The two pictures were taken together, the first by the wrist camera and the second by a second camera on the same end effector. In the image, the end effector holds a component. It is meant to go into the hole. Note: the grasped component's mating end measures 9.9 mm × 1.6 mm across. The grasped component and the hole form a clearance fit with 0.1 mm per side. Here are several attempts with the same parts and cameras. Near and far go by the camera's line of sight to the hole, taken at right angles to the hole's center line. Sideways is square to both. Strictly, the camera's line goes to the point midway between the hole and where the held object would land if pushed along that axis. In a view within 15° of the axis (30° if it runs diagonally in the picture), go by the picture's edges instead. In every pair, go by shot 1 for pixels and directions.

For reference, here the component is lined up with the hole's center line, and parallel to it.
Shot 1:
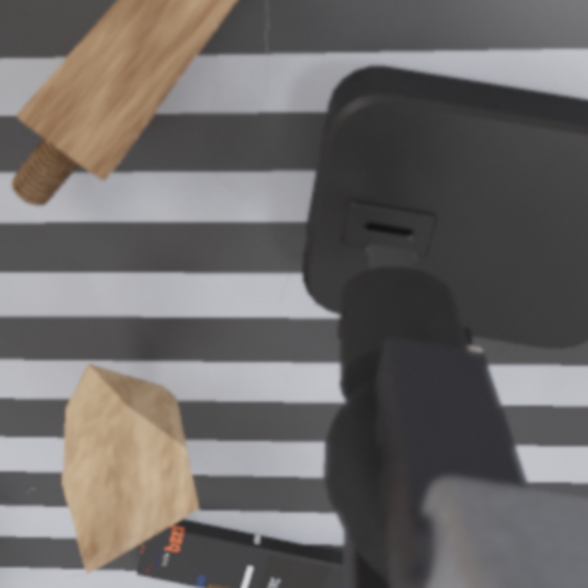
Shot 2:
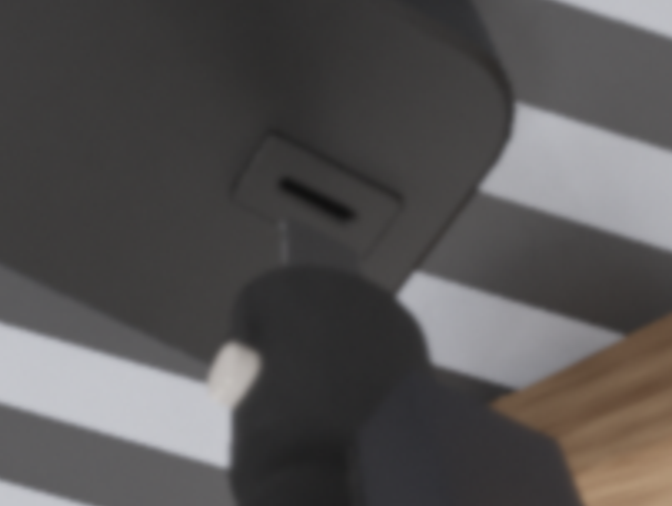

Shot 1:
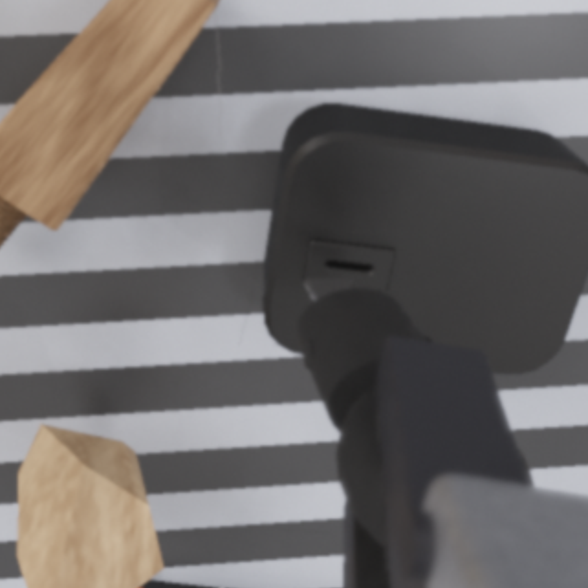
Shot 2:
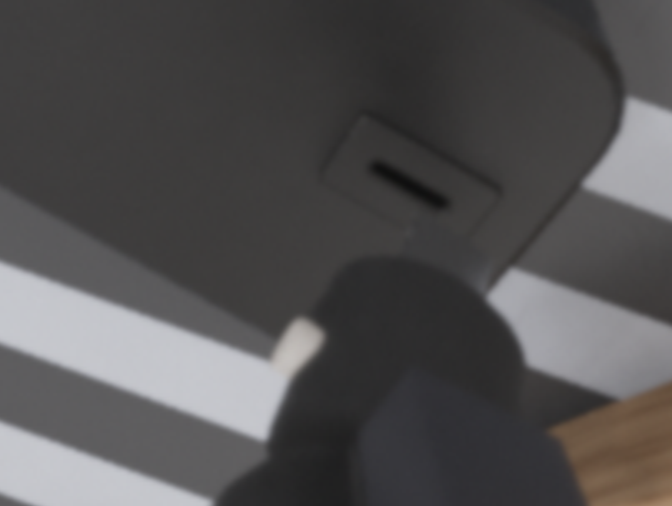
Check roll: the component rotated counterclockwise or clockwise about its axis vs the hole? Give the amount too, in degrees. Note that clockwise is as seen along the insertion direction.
0°
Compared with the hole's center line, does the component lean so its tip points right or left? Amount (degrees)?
Left, 11°
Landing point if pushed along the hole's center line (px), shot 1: (324, 266)

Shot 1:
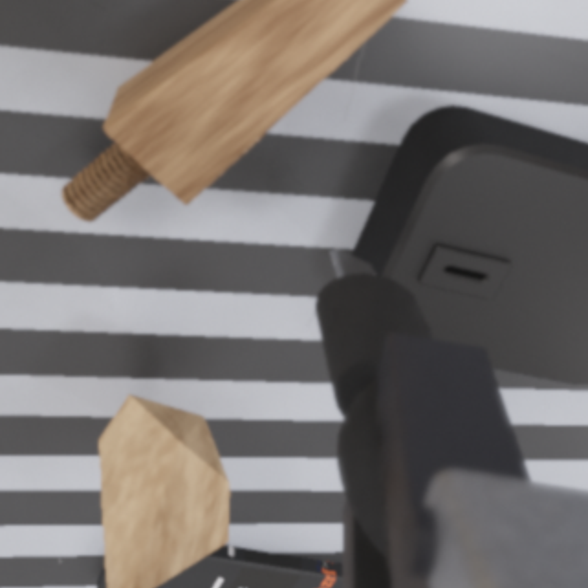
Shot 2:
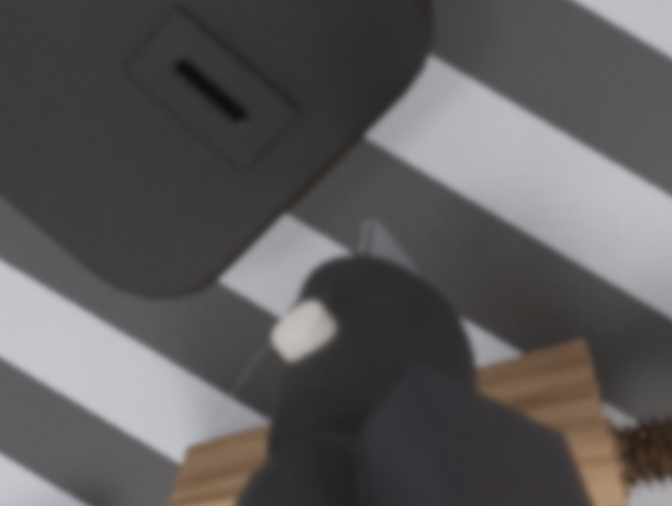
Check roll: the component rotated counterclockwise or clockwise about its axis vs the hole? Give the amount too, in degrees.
Clockwise, 12°
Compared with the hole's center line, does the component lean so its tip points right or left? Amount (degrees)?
Left, 2°
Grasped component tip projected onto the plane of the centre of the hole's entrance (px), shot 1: (349, 251)

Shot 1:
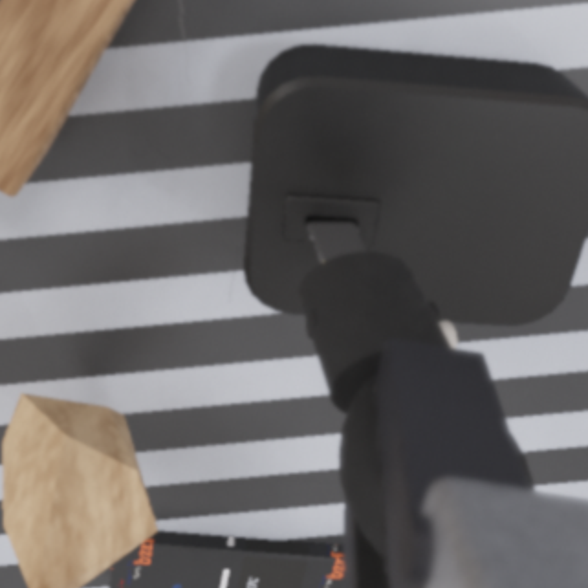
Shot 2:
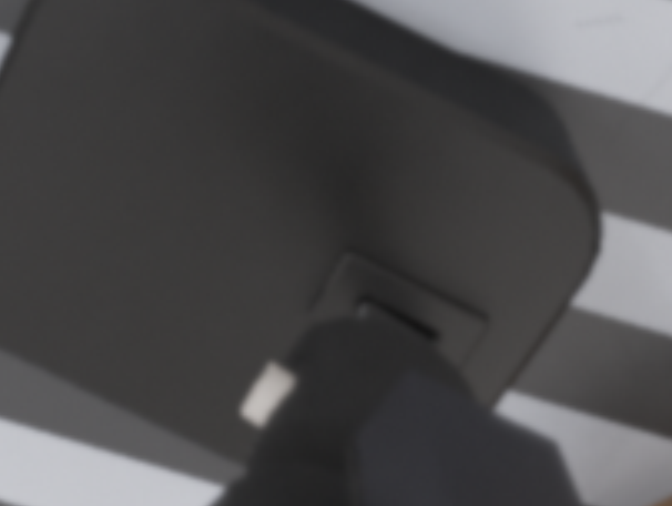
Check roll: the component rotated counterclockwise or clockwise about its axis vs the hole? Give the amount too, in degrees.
Clockwise, 3°
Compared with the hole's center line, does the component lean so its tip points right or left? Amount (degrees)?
Left, 10°
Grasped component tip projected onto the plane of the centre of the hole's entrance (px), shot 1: (330, 222)
